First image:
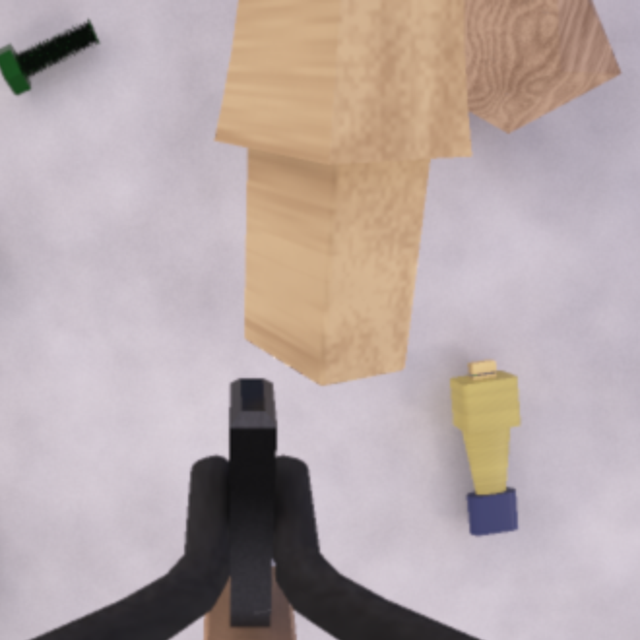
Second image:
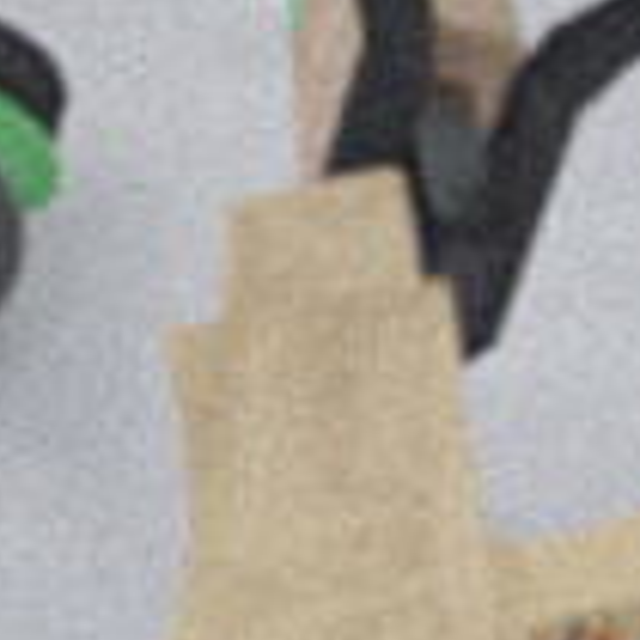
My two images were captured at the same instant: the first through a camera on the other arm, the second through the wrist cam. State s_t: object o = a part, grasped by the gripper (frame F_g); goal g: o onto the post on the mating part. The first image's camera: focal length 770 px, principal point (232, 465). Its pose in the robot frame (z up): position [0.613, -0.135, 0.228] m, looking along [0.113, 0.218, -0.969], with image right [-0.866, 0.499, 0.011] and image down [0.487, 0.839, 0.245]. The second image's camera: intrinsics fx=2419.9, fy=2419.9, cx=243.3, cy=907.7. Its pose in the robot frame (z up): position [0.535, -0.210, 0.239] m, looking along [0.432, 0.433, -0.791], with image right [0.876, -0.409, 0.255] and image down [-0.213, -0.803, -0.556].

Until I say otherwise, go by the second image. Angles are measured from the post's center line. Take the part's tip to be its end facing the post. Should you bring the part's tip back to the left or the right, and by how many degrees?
The left, 2.4°
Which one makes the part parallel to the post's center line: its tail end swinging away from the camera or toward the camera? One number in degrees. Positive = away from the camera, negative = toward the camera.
-3.7
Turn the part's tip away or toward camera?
away
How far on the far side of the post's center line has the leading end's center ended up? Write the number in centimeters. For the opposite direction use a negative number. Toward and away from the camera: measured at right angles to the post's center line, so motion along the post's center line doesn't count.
-0.30
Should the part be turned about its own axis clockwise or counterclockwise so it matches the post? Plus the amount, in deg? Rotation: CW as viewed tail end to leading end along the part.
Clockwise, 27.5°
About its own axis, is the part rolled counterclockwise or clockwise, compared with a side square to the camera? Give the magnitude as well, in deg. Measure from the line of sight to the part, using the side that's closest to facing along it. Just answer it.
Counterclockwise, 9.8°
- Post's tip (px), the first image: (252, 394)
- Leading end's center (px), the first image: (320, 354)
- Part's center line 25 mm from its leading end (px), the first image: (338, 83)
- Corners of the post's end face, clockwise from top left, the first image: (240, 377), (262, 377), (265, 411), (241, 411)
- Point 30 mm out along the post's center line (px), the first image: (257, 79)
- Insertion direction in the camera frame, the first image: [0.00, 0.85, 0.53]
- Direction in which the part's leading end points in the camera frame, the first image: [-0.01, 0.88, 0.47]
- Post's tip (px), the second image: (442, 307)
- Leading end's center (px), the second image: (336, 306)
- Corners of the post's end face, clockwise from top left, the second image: (444, 241), (483, 253), (440, 370), (403, 360)
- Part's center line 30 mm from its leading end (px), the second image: (337, 583)
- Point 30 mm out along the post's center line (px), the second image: (483, 538)
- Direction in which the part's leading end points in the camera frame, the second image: [0.03, -0.65, 0.76]
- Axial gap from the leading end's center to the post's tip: 0.46 cm
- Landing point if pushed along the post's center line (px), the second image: (333, 276)
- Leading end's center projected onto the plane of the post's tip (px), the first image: (317, 394)
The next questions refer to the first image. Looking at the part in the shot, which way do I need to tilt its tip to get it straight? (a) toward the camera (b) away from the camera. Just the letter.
b
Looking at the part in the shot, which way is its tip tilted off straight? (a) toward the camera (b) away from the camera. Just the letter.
a
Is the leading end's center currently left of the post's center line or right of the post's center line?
Right
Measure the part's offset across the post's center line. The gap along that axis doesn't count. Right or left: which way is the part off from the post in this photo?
It's off to the right.
